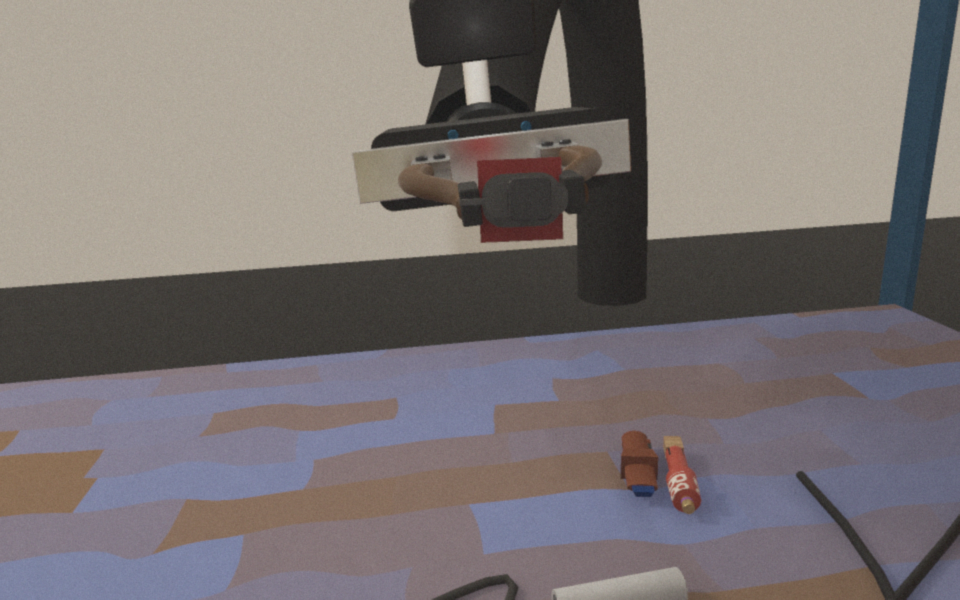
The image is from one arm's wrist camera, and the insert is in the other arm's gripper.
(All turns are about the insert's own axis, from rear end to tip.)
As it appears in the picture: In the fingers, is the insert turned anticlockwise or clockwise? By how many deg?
4° clockwise
